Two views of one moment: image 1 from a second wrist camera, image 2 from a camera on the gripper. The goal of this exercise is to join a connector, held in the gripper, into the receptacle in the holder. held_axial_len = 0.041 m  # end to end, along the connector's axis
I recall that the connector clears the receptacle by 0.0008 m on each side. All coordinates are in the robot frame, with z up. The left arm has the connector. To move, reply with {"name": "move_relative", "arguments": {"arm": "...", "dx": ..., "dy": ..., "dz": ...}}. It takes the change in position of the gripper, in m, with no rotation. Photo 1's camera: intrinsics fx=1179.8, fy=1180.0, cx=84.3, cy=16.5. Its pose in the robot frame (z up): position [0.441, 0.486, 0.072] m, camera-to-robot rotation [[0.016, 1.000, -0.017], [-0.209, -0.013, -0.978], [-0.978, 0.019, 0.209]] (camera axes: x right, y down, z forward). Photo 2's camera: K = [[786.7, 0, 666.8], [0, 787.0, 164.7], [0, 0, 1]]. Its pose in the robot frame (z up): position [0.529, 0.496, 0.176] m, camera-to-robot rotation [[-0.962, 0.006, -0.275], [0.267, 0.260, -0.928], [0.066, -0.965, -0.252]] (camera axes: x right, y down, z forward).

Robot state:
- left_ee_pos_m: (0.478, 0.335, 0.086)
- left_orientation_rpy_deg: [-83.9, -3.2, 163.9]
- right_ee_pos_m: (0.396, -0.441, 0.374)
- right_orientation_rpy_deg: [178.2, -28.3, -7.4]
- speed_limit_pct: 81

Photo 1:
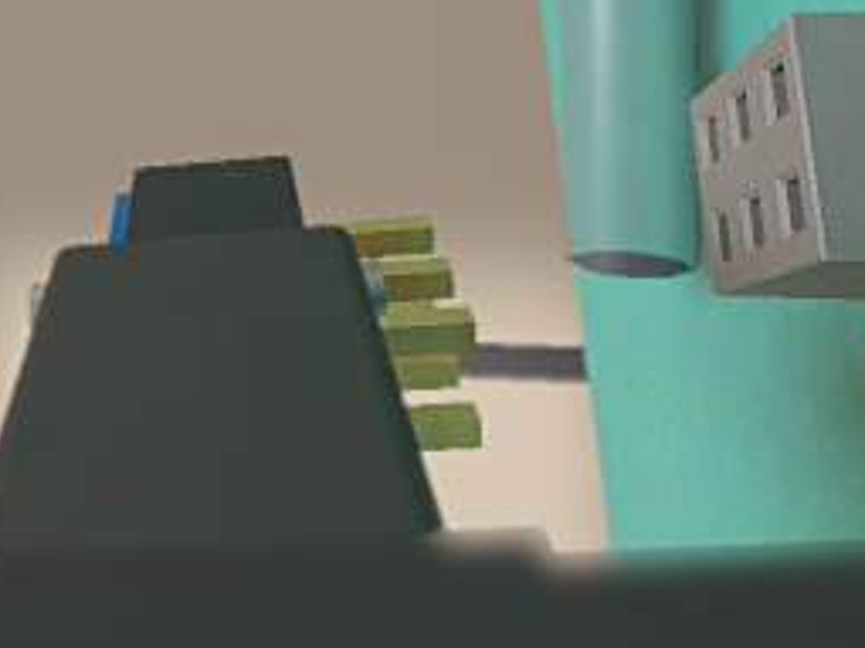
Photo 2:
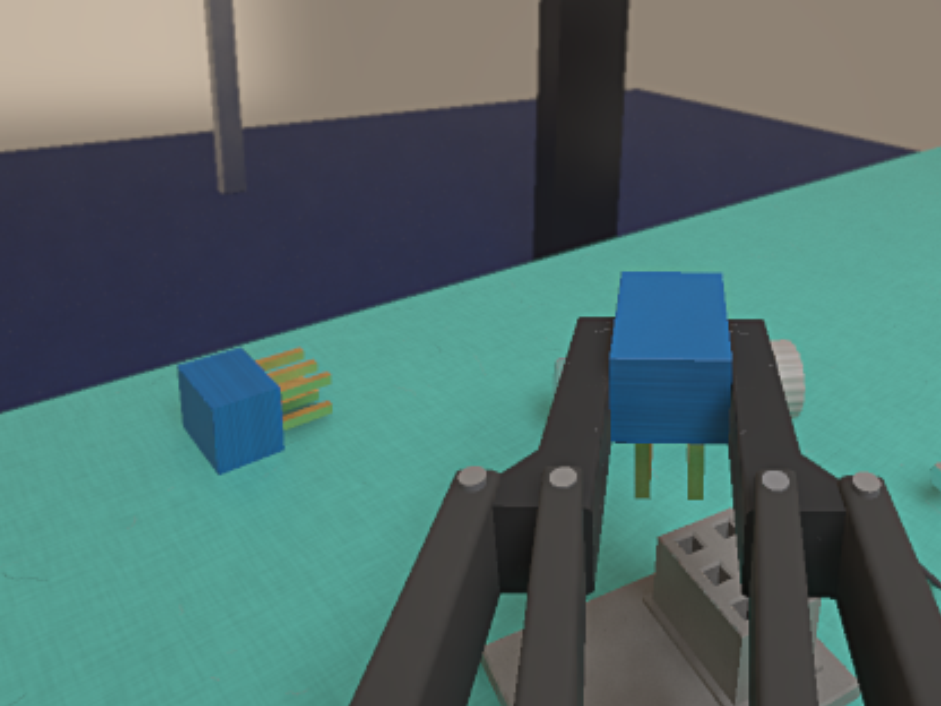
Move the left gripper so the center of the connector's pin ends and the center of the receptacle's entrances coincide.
{"name": "move_relative", "arguments": {"arm": "left", "dx": -0.019, "dy": 0.003, "dz": -0.032}}
